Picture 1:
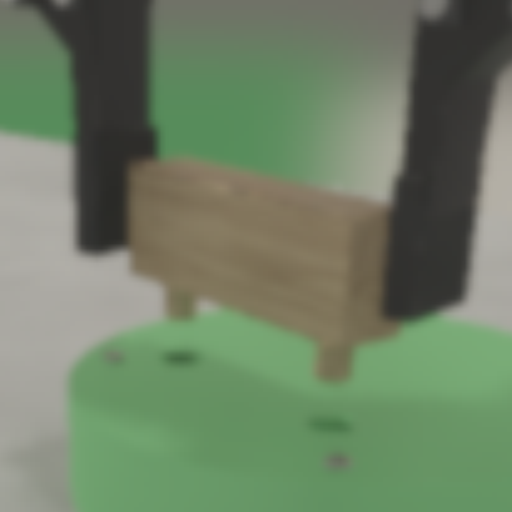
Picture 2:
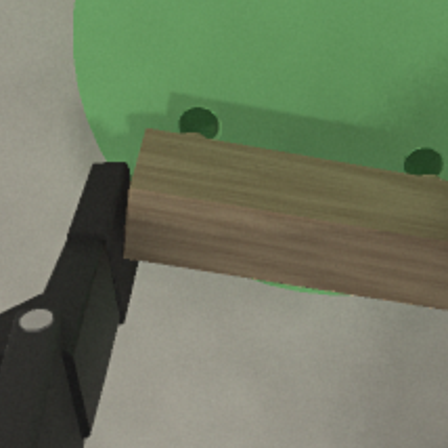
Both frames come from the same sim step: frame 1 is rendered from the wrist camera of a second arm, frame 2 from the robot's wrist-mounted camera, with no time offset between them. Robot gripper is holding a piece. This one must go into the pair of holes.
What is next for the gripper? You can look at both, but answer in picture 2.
It's lined up and straight, so slide it straight in.
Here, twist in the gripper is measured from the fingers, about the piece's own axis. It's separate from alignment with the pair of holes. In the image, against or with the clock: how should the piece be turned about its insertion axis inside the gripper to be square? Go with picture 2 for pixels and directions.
against the clock
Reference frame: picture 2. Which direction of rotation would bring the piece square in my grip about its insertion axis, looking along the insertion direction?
Counterclockwise
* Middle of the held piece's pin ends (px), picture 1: [251, 346]
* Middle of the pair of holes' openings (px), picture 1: [250, 387]
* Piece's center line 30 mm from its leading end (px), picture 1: [257, 186]
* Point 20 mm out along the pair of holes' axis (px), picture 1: [254, 287]
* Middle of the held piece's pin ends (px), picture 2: [311, 167]
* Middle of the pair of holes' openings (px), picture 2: [312, 147]
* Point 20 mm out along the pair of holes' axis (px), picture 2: [314, 198]
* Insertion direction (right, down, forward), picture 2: [0.01, -0.56, 0.83]
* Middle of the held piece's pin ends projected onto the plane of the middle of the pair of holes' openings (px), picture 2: [310, 147]
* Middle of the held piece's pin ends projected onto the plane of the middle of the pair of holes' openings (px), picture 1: [249, 387]
